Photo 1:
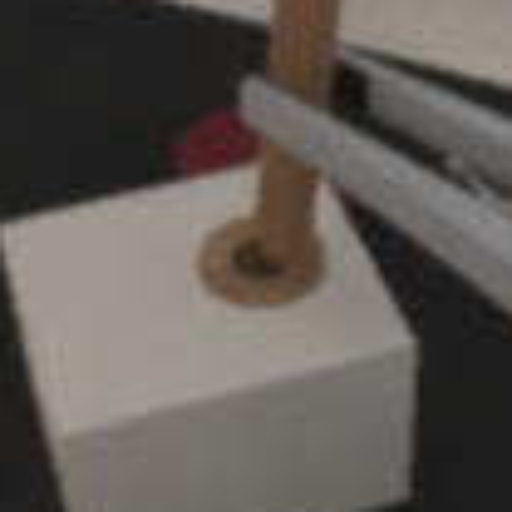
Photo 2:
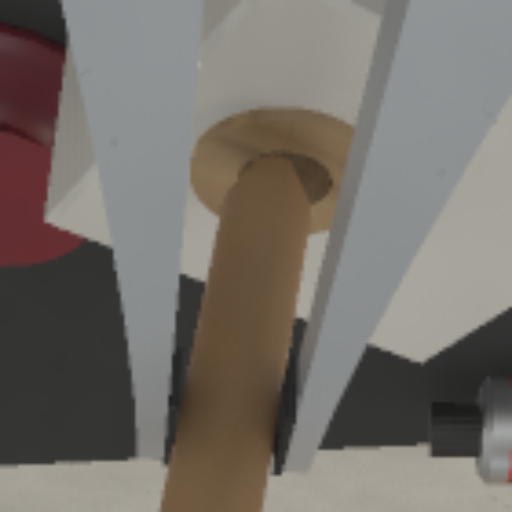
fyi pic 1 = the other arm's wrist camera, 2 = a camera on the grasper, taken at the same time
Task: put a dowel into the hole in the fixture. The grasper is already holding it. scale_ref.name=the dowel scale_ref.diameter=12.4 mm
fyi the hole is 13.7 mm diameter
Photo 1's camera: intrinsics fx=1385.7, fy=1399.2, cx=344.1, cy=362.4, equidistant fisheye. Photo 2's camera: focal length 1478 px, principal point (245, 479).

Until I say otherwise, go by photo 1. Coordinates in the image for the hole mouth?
(261, 256)
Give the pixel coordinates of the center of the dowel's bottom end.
(280, 259)
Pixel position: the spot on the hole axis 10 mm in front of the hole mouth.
(259, 219)
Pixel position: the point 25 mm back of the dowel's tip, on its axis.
(290, 161)
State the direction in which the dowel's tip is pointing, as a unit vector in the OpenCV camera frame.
[-0.11, 0.72, 0.68]
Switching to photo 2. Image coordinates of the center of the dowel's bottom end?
(275, 166)
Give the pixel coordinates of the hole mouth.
(284, 181)
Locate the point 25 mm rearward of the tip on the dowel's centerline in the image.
(248, 312)
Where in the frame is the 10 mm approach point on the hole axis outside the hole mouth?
(281, 240)
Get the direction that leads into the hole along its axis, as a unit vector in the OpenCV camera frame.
[0.05, -0.91, 0.42]
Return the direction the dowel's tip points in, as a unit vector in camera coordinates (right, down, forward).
[0.15, -0.87, 0.47]
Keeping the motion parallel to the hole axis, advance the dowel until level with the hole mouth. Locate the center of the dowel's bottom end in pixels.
(275, 164)
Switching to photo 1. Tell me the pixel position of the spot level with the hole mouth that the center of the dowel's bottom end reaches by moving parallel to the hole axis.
(280, 260)
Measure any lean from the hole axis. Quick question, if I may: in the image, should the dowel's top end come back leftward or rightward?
It should come back 7° leftward.
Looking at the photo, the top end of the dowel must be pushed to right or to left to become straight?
left
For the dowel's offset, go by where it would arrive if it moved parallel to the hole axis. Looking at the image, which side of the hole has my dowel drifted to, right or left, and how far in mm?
Right, 3.9 mm
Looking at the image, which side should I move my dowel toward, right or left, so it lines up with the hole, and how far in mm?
Left, 3.9 mm
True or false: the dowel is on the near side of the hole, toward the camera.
True
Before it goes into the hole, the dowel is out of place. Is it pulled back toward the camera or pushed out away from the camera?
Pulled back
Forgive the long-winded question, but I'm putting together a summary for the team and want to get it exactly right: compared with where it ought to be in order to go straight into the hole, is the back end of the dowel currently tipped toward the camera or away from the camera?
Away
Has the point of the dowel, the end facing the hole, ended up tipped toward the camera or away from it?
Toward the camera
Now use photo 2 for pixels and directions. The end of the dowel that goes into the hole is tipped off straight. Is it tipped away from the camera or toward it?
away
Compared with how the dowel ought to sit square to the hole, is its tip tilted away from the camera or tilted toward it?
Away from the camera
